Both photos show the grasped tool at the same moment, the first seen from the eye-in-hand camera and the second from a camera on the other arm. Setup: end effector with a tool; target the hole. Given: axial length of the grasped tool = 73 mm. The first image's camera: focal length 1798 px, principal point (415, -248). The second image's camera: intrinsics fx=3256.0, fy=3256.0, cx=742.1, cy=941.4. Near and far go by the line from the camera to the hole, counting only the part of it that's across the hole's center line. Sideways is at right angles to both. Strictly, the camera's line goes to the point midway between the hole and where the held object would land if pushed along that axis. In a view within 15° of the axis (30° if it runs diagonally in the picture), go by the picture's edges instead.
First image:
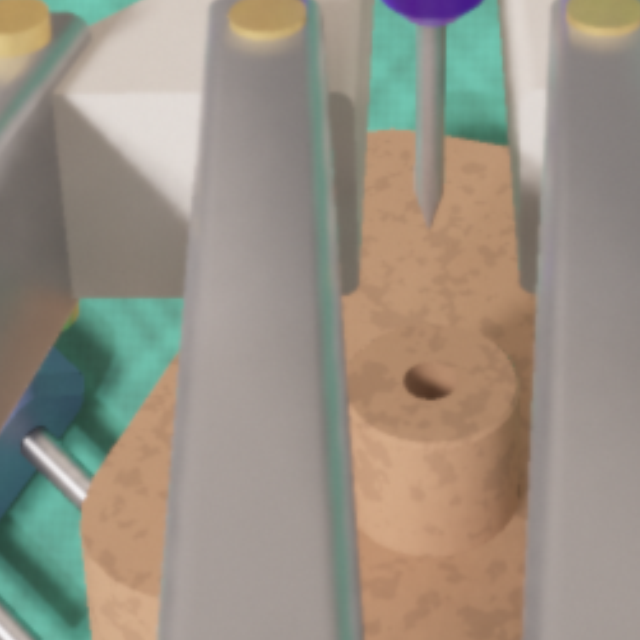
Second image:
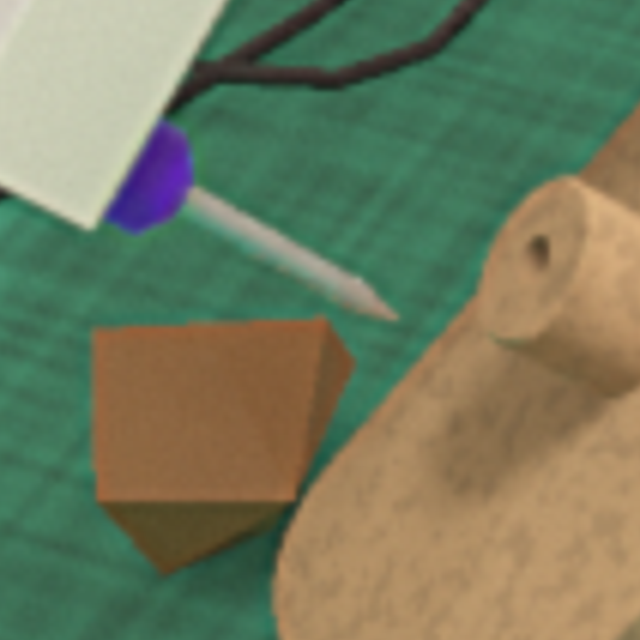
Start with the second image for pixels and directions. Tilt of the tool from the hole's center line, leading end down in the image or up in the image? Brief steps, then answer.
Leading end at (394, 318)
20 mm back along its center line: (213, 214)
If it were straight, that would be at (210, 223)
The difference has a component of 9.2 px up in the image
At about 11.66 px/mm, that's 9.2 / 11.66 = 0.8 mm
Its back end leans asin(0.8 / 20) = 2° that way, so its leading end points down in the image
Final answer: Down
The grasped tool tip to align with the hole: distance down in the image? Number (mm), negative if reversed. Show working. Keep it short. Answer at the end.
Leading end at (394, 318), hole at (533, 260)
Gap along the axis ≈ 9.1 mm
Pushed straight in, it lands at (474, 358)
Its miss has a component of 114.8 px down in the image
Scale that way ≈ 11.03 px/mm
Offset = 114.8 / 11.03 = 10.4 mm
Final answer: -10.4
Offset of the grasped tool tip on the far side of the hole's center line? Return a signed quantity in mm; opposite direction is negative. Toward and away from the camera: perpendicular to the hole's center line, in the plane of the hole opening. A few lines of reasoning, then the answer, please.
The second image: leading end at (394, 318), hole at (533, 260)
The first image: leading end at (429, 226), hole at (430, 380)
Let g be the gap along the axis, d the offset away from the second image's camera, and s the offset downward in the second image
s ≈ 10.4 mm
In the second image it looks 8.6 mm out along the axis: 0.87 g + 0.5 d - 0.01 s = 8.6
In the first image it looks 0.1 mm across the axis (right is positive): 0.99 d - 0.14 s = 0.1
Solving: g = 9.1 mm, d = 1.6 mm
Final answer: 1.6
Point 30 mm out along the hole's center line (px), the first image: (426, 98)
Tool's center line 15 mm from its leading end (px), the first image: (430, 94)
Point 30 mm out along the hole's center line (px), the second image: (262, 113)
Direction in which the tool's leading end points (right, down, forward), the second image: [0.72, 0.33, 0.61]
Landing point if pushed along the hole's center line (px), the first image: (430, 305)
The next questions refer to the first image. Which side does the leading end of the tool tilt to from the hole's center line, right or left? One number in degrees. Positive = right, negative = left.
-1
